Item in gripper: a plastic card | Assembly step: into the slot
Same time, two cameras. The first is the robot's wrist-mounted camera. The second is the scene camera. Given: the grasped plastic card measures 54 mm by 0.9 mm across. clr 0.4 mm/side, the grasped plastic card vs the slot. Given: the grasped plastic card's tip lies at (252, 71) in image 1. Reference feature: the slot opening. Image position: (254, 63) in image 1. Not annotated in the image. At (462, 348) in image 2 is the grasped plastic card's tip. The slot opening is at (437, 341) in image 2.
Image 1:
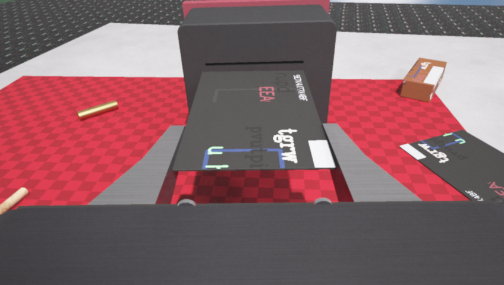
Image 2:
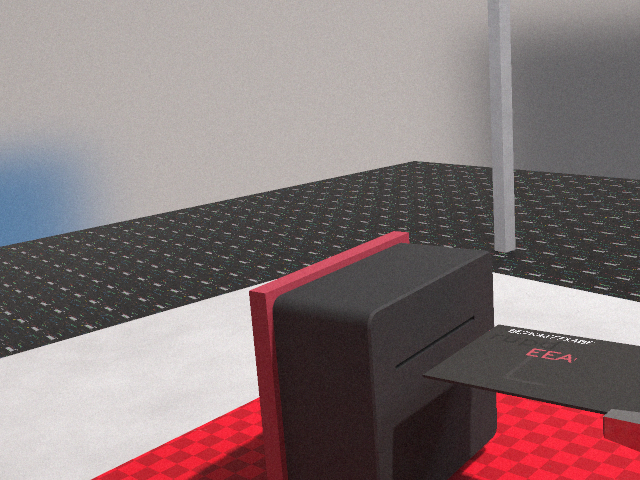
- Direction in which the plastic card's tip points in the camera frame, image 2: [-0.80, -0.08, 0.60]
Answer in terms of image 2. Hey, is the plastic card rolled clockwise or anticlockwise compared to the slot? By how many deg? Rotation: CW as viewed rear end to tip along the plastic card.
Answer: Clockwise, 1°
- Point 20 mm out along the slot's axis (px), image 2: (490, 350)
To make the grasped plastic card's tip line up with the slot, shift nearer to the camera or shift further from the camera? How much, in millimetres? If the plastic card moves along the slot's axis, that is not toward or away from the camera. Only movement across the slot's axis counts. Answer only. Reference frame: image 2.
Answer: Further, 0.5 mm
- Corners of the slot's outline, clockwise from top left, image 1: (206, 63), (302, 60), (302, 63), (206, 66)
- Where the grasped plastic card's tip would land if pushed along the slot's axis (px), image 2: (436, 344)
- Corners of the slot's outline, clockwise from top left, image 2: (396, 365), (473, 315), (473, 320), (396, 370)
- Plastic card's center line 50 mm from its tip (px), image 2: (611, 374)
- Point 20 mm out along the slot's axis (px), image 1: (254, 77)
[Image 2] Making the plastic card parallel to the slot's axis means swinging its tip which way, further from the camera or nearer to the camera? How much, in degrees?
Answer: 0°
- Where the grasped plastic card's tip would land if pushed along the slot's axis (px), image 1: (252, 64)
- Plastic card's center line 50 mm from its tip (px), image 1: (253, 116)
